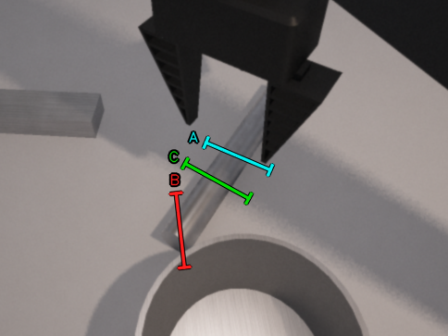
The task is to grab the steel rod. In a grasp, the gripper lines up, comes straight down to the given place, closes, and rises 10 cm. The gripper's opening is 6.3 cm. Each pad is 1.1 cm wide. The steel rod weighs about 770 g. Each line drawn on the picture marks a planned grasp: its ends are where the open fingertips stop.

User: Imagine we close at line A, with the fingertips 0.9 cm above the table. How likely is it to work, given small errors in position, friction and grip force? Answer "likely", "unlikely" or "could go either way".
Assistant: likely
